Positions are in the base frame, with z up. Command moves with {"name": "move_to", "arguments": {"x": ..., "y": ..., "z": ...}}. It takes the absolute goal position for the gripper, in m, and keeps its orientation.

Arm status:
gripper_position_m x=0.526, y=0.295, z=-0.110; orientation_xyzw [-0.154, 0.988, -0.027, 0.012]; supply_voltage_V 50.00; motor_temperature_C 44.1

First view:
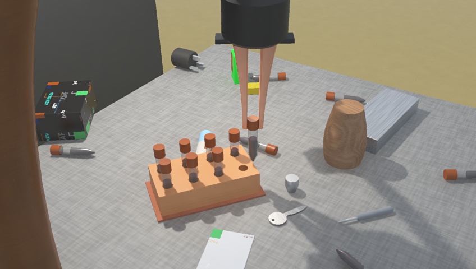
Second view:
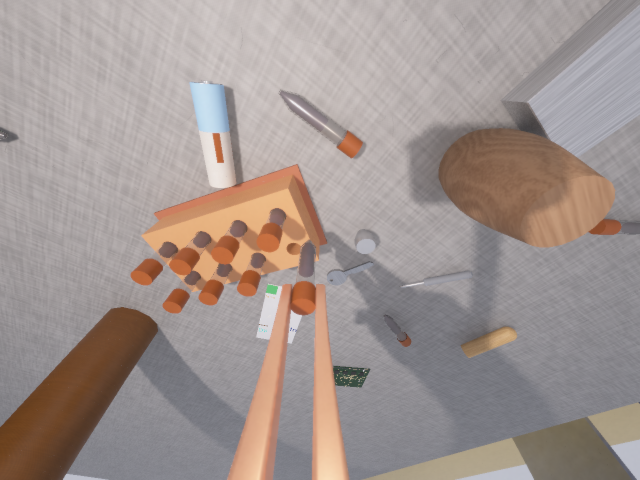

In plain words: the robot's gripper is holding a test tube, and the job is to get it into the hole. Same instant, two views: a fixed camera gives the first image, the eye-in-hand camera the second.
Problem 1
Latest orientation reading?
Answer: [-0.154, 0.988, -0.027, 0.012]
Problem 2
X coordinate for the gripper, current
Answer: 0.526
